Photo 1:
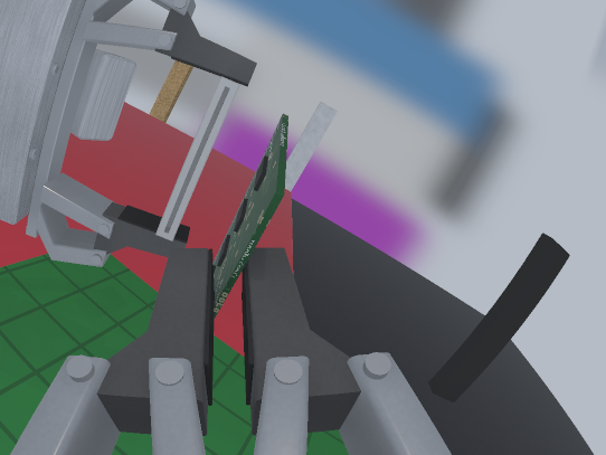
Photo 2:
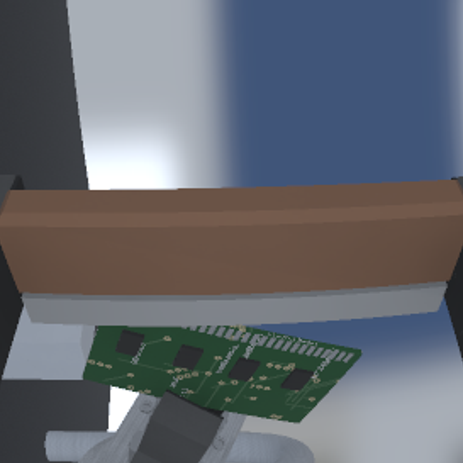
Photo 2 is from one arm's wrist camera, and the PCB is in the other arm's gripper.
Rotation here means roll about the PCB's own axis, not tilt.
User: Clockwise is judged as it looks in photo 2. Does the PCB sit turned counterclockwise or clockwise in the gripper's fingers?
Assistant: counterclockwise
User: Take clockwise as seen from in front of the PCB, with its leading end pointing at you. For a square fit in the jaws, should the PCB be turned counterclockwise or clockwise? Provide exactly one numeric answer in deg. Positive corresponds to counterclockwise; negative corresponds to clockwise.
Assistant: -19
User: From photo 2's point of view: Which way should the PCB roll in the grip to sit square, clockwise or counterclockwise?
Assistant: clockwise
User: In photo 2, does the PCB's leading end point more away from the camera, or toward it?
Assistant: toward
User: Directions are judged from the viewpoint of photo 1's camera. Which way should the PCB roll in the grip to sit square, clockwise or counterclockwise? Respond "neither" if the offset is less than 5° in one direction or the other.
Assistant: counterclockwise
